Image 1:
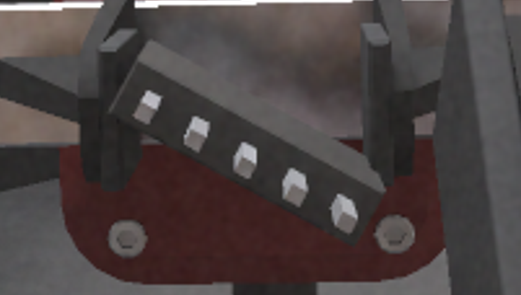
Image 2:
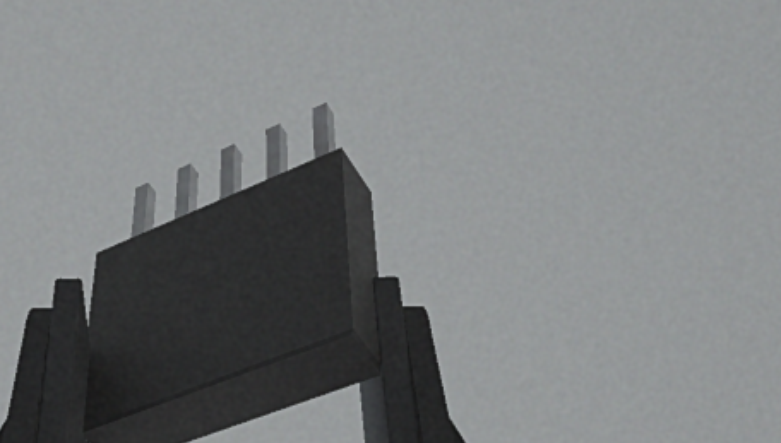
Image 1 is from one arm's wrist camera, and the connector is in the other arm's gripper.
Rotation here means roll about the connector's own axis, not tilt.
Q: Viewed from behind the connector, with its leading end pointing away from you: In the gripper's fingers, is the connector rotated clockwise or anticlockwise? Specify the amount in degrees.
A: Anticlockwise, 30°
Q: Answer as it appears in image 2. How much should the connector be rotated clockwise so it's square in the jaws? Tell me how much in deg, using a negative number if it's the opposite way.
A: 30
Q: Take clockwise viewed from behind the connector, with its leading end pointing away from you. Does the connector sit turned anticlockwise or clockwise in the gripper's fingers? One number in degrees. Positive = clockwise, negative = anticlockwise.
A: -30
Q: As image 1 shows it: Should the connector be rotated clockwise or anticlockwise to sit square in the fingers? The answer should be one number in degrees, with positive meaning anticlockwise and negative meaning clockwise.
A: 30
